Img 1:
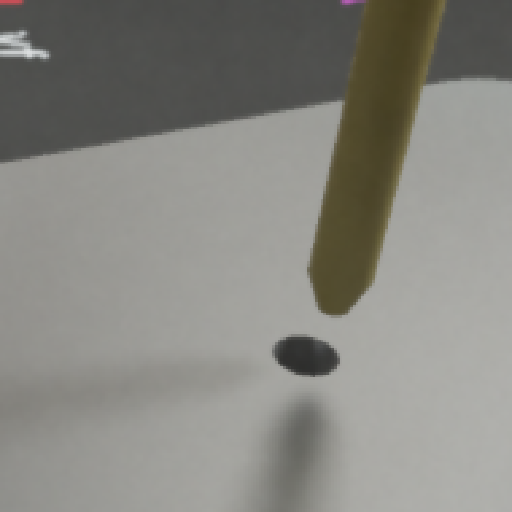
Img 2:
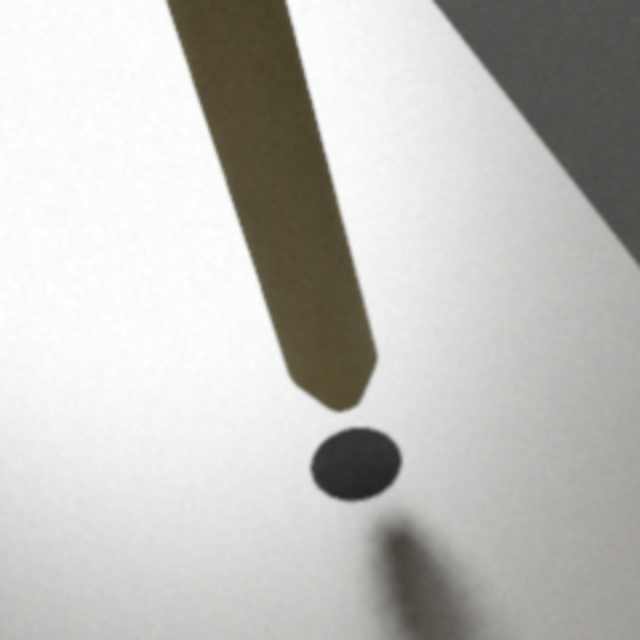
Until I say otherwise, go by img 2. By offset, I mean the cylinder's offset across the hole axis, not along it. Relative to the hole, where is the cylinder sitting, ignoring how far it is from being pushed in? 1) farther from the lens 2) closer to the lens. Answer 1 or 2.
1
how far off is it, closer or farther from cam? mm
farther, 1.3 mm
